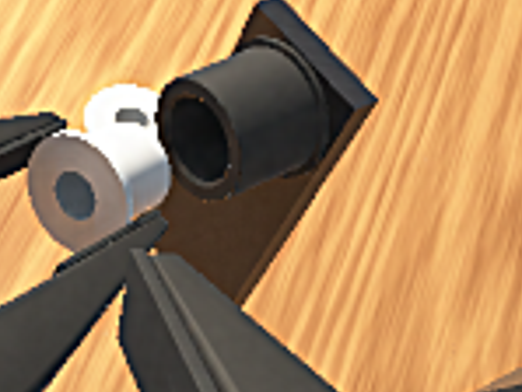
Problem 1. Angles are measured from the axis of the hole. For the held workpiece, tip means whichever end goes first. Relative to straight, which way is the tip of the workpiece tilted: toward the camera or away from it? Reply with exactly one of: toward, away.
away
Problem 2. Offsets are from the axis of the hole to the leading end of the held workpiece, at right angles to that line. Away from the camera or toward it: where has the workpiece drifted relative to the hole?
Toward it
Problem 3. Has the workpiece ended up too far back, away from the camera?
No
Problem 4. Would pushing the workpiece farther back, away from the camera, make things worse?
No
